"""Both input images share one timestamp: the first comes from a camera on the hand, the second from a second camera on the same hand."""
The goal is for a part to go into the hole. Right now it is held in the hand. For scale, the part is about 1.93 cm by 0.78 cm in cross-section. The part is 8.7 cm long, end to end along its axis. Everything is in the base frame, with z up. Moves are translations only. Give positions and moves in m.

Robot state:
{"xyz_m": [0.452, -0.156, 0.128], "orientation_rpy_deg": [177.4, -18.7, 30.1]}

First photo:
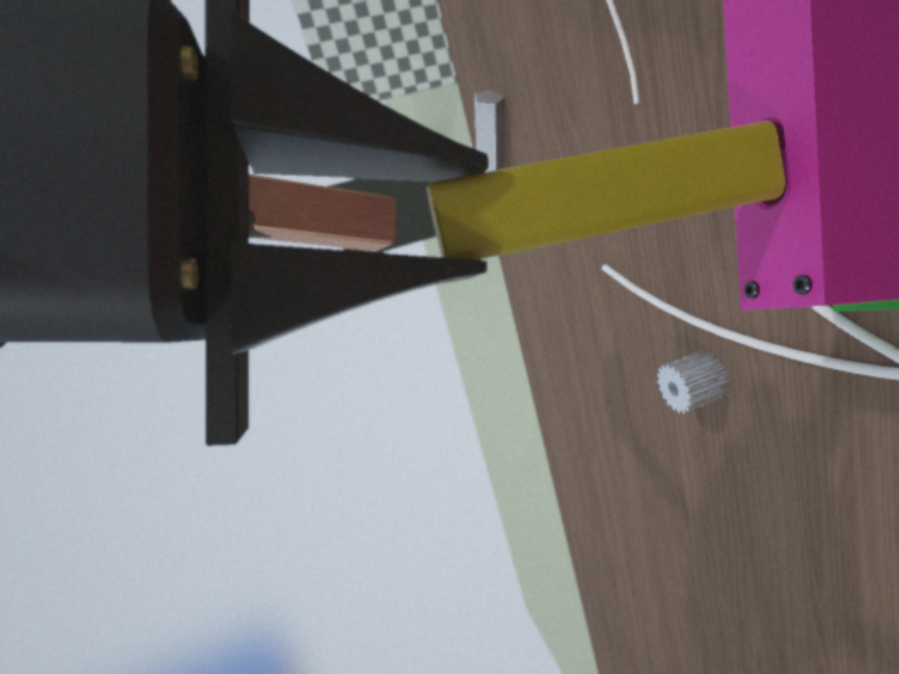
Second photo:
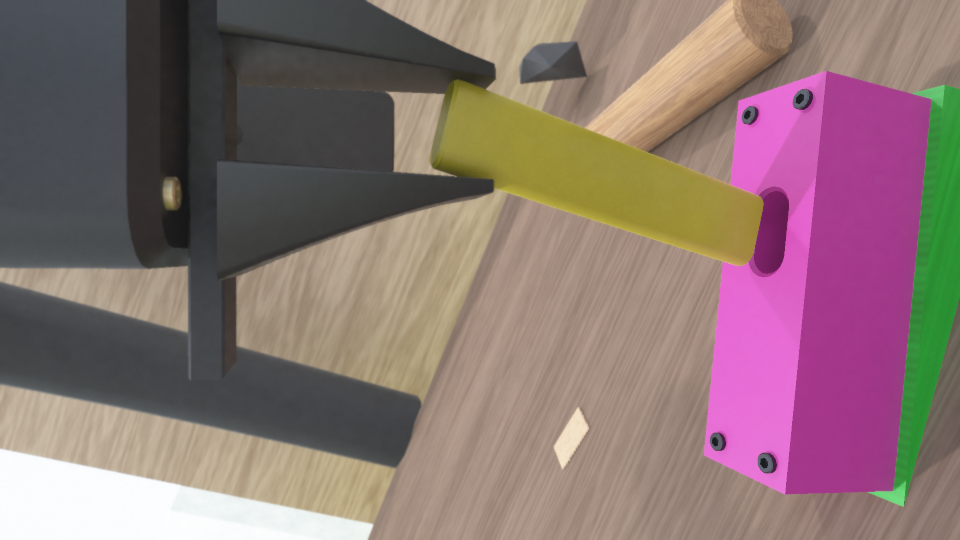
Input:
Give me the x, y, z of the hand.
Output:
[0.452, -0.156, 0.128]
